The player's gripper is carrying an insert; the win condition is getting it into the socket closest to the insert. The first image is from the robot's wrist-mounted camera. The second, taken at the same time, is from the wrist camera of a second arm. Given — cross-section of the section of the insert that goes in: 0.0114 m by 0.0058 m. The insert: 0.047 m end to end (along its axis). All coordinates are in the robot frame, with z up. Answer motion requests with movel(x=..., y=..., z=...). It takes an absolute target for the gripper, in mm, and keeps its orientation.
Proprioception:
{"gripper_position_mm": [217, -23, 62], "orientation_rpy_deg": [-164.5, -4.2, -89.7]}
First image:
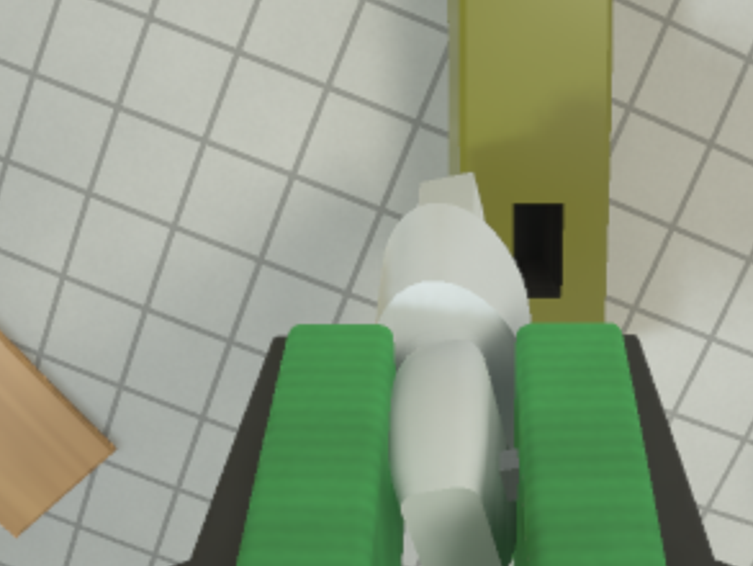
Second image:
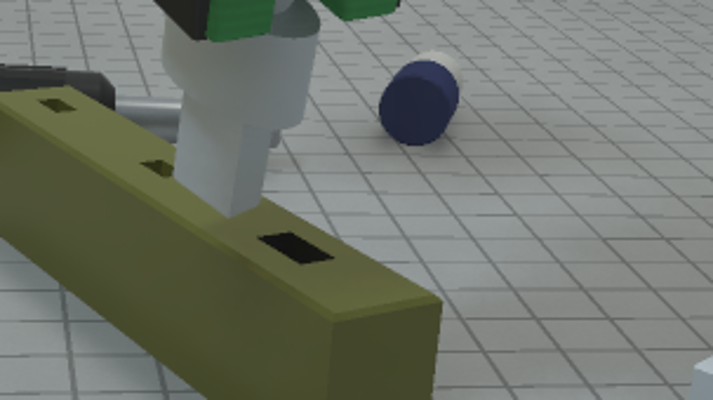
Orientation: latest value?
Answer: [-164.5, -4.2, -89.7]
